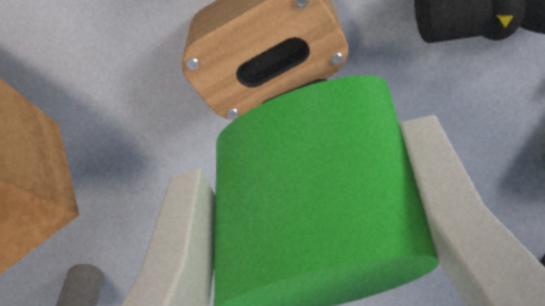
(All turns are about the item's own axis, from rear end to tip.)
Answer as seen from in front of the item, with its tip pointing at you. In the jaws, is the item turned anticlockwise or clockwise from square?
clockwise
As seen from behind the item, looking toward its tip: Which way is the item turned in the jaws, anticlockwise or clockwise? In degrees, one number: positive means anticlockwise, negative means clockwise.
12.0
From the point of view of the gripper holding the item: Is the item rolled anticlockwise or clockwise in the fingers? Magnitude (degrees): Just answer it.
12.0° anticlockwise
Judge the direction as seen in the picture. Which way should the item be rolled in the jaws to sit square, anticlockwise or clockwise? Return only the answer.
clockwise
